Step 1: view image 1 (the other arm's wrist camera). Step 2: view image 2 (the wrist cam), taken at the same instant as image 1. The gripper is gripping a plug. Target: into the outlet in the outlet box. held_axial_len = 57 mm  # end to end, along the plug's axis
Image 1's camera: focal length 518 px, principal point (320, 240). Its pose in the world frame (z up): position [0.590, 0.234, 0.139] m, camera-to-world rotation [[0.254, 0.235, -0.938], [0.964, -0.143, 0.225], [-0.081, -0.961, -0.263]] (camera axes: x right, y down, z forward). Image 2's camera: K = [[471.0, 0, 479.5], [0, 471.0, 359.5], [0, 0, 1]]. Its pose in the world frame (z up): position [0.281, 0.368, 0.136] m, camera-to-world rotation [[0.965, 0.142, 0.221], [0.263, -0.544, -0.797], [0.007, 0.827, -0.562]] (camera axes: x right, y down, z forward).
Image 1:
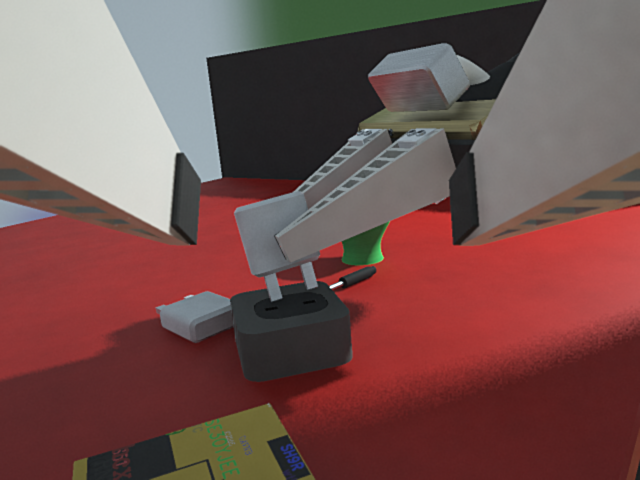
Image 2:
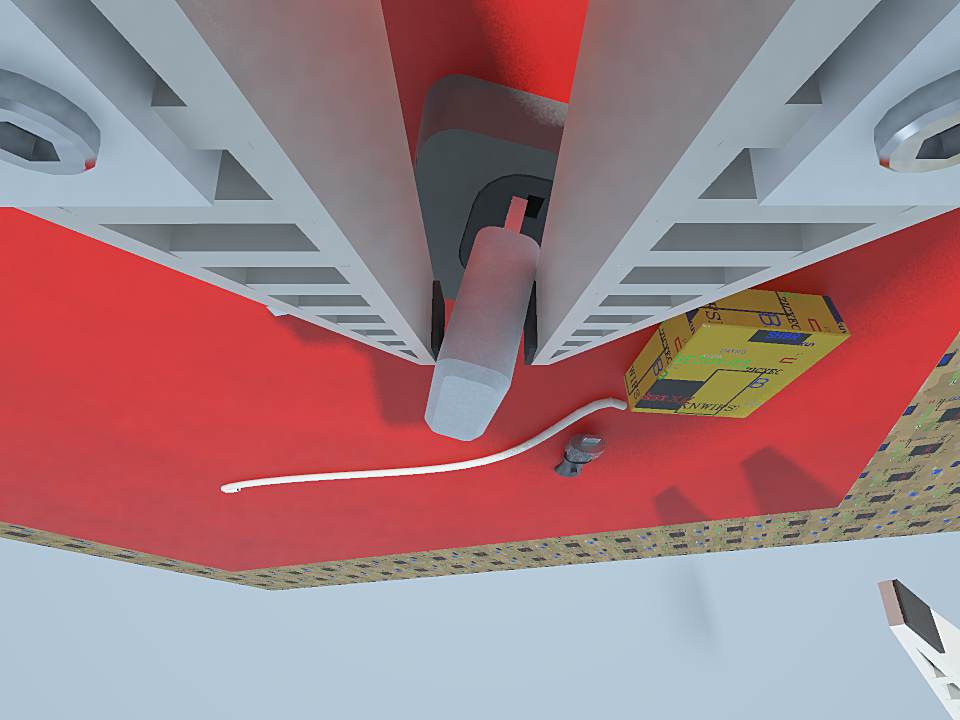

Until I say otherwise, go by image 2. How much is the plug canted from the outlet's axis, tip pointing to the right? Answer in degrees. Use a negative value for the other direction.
14
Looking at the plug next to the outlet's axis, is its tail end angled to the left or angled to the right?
Left
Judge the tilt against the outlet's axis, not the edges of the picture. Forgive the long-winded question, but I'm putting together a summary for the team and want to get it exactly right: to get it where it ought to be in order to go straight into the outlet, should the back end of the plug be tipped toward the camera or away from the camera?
Toward
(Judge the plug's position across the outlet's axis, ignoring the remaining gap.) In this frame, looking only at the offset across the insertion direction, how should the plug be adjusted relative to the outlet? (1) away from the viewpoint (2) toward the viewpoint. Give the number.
1
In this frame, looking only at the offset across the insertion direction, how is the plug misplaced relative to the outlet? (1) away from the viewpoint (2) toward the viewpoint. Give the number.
2
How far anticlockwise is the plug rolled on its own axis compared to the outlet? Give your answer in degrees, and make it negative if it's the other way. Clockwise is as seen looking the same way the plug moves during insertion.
4
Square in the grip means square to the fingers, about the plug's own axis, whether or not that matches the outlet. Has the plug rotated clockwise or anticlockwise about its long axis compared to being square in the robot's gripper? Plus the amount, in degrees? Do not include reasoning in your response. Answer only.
Clockwise, 11°
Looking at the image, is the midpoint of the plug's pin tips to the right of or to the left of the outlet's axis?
Left
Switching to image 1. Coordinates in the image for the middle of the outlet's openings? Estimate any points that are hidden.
(290, 304)
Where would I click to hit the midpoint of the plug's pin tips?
(294, 294)
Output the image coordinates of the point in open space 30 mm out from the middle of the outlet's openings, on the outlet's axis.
(285, 254)
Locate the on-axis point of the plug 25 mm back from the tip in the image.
(282, 252)
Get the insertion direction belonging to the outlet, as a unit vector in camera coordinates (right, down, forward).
[0.08, 0.96, 0.26]
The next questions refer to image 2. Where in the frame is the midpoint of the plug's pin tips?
(508, 234)
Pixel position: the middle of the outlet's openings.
(519, 237)
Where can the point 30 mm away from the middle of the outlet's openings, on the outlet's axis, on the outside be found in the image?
(525, 315)
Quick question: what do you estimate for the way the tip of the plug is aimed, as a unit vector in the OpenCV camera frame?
[0.23, -0.85, 0.48]
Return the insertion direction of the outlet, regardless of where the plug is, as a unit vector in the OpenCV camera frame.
[-0.01, -0.83, 0.56]
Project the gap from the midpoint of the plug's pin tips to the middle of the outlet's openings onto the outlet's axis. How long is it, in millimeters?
4.1 mm
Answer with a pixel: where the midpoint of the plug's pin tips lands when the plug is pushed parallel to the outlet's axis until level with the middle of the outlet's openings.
(507, 224)
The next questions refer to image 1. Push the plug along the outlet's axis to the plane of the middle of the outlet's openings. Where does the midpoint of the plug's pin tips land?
(295, 300)
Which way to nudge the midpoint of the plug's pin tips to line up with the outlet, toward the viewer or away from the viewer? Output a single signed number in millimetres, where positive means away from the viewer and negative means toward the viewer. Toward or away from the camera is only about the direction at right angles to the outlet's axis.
-5.5
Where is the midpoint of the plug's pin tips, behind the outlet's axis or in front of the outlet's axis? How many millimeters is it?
Behind, 5.5 mm
